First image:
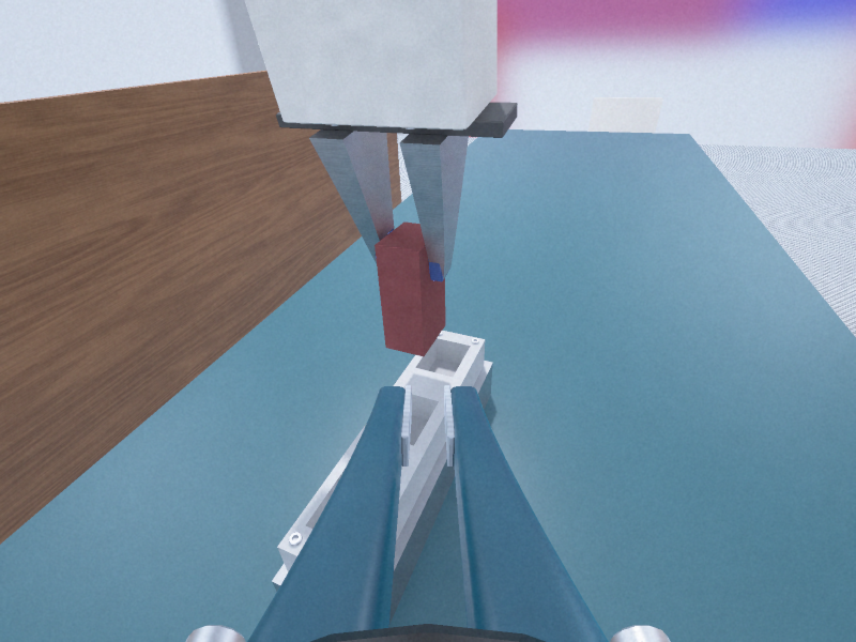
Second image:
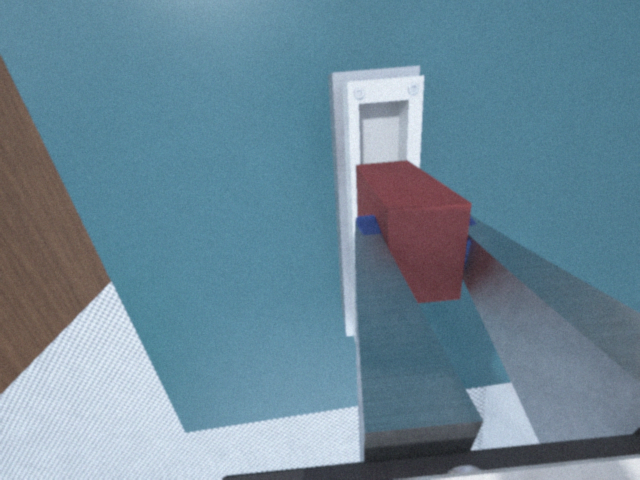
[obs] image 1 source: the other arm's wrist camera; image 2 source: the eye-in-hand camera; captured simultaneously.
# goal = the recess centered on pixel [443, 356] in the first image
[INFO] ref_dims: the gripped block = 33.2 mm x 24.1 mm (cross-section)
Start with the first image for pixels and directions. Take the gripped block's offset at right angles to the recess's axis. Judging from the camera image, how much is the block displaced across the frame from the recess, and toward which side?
17 mm toward the left
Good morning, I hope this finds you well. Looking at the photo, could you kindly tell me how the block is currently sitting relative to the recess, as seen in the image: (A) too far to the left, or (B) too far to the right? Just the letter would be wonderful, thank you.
A
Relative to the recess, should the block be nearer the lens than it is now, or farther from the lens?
Farther
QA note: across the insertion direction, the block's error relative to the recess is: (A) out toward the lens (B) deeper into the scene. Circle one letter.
A
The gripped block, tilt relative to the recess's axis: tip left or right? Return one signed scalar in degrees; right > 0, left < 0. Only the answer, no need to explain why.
0
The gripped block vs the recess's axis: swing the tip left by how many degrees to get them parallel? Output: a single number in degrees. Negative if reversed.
0
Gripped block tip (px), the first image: (416, 336)
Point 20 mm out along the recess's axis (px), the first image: (443, 331)
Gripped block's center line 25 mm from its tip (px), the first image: (414, 300)
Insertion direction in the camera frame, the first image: [0.03, 0.83, 0.55]
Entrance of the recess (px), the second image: (383, 137)
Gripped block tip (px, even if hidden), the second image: (381, 196)
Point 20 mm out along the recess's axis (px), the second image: (393, 142)
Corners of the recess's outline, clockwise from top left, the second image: (358, 103), (409, 99), (406, 167), (360, 171)
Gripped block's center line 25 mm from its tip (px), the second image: (394, 214)
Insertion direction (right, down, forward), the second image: [-0.05, -0.41, 0.91]
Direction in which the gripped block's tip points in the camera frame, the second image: [-0.05, -0.41, 0.91]
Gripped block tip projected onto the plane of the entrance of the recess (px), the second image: (369, 181)
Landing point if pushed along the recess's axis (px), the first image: (418, 374)
